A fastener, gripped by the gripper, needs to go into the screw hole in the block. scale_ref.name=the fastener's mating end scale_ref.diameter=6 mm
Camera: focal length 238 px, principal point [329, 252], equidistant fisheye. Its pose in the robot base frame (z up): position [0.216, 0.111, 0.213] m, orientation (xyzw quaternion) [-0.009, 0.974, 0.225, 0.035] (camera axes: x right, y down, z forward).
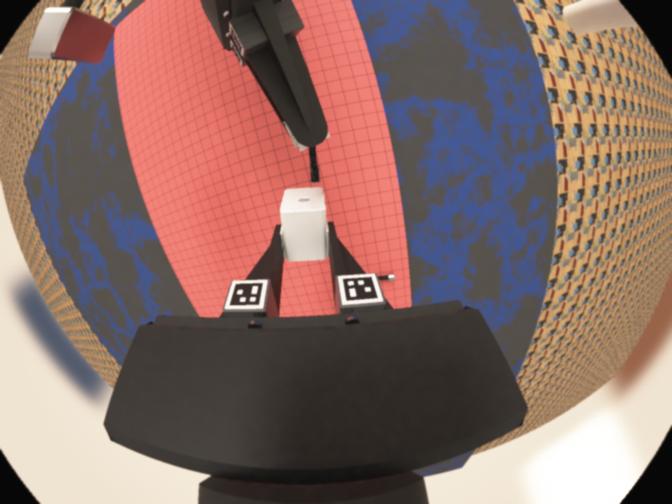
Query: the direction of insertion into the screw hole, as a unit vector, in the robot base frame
[0.00, 0.98, -0.17]

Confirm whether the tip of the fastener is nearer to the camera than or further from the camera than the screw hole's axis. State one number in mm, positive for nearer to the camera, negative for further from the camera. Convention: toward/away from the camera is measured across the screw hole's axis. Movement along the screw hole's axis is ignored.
-0.3

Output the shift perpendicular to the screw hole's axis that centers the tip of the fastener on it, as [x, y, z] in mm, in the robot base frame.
[7.0, 0.3, 1.5]

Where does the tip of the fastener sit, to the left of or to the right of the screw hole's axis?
right

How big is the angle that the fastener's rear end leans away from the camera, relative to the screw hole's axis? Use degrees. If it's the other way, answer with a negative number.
14

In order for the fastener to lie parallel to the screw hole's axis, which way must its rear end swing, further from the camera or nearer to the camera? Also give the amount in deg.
nearer, 14 degrees

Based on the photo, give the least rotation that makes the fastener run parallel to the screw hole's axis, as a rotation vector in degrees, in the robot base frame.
[-14, -1, -5]

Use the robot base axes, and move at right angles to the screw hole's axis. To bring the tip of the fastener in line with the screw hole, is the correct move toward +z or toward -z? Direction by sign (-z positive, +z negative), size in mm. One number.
-1.5

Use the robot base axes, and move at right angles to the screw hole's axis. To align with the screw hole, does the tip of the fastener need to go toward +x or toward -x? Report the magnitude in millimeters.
+x, 7.0 mm
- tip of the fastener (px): [315, 182]
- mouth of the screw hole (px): [304, 199]
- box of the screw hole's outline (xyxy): [298, 197, 309, 201]
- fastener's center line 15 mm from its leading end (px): [313, 156]
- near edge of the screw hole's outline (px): [303, 201]
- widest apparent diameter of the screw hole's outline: 11 px
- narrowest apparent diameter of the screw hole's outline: 4 px
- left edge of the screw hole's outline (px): [298, 199]
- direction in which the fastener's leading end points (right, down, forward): [0.09, 0.92, 0.37]
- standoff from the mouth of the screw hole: 9.7 mm
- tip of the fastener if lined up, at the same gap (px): [303, 183]
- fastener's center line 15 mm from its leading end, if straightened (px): [314, 156]
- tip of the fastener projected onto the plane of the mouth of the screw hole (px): [316, 198]
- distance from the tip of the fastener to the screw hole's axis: 7.1 mm
